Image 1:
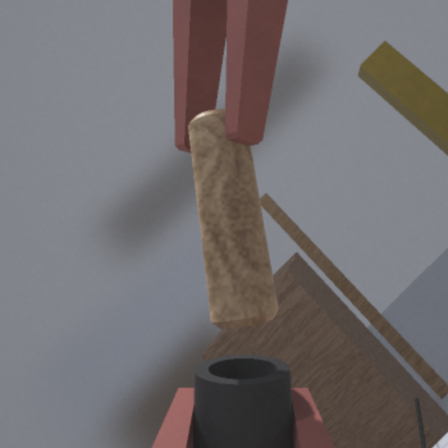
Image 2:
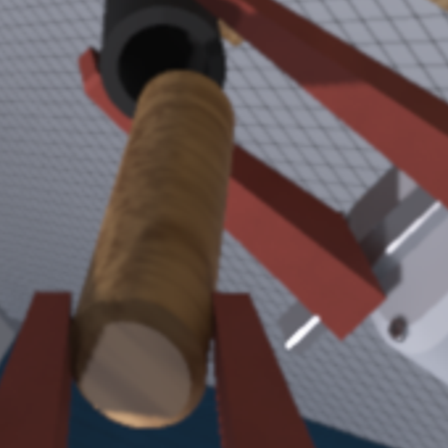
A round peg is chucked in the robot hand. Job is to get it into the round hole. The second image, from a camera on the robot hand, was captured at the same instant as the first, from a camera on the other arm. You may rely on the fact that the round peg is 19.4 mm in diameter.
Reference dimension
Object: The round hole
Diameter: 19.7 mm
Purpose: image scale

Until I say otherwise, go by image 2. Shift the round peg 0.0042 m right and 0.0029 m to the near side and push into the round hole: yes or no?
No. That move goes the wrong way. Swing the round peg's tail end 10° right, pivoting on its leading end. Shift the round peg 0.0042 m left and 0.0029 m to the near side. Then slide it straight in.
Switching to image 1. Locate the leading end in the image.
[246, 323]
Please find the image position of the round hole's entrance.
[242, 368]
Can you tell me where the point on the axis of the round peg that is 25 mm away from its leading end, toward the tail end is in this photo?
[233, 232]
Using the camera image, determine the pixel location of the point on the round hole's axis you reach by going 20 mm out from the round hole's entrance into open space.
[241, 292]
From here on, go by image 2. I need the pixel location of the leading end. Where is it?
[187, 111]
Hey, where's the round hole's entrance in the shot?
[163, 67]
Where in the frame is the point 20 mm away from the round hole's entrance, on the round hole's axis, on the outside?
[166, 119]
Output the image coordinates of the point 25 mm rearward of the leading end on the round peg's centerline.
[170, 192]
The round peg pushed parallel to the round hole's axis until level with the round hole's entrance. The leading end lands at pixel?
[183, 79]
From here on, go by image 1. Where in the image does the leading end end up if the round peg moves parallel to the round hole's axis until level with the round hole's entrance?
[246, 373]
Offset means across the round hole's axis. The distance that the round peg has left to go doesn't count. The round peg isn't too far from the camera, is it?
No, it isn't.
